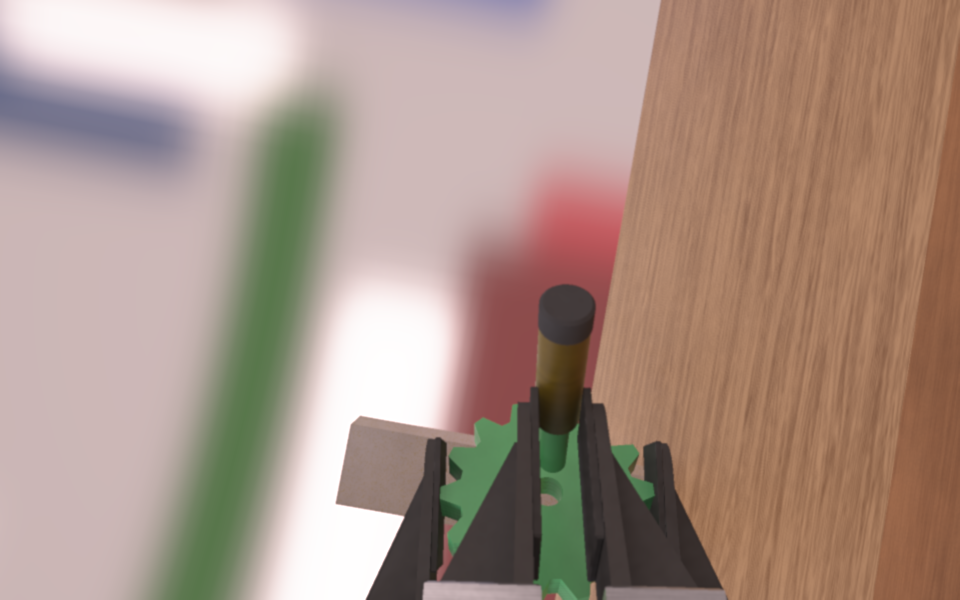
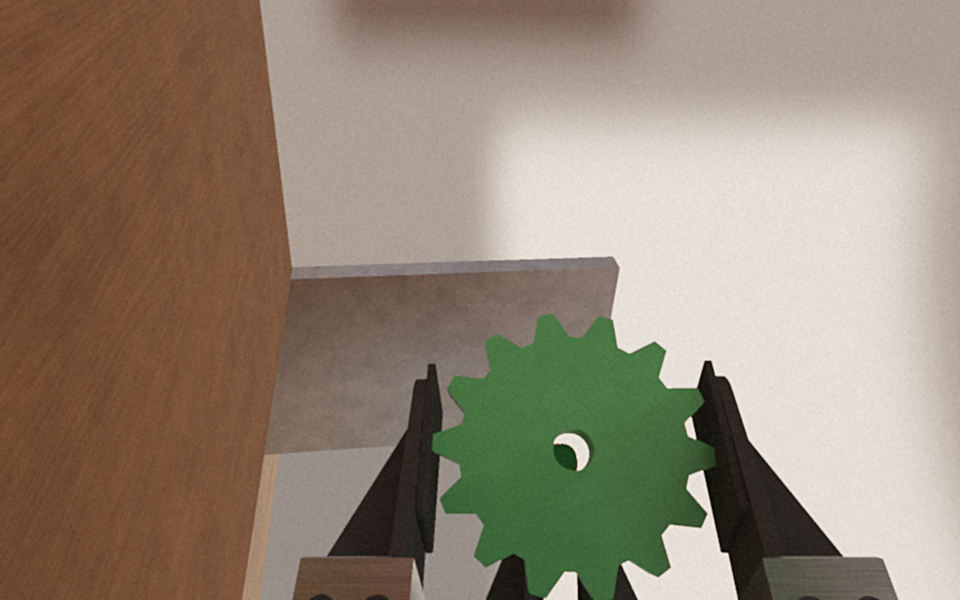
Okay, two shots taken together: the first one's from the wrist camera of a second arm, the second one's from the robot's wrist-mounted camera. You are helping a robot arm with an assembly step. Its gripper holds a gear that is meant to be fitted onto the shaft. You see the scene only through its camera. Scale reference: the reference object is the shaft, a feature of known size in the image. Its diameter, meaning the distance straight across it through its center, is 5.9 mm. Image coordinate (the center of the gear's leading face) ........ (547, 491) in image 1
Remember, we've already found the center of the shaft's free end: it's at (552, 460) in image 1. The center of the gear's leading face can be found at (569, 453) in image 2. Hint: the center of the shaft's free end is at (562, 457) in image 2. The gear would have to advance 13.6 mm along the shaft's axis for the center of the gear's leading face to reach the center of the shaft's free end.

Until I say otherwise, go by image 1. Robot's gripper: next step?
It's lined up and straight, so guide it straight on.
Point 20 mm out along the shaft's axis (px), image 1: (548, 503)
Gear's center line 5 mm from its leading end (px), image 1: (545, 501)
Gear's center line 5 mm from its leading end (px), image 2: (571, 451)
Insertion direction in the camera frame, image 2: [0.05, 0.28, 0.96]
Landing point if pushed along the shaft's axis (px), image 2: (564, 458)
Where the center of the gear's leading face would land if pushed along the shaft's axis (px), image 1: (550, 461)
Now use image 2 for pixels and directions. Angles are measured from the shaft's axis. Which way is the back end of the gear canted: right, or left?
It's canted right.
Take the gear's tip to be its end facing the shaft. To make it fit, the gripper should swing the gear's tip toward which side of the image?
Right
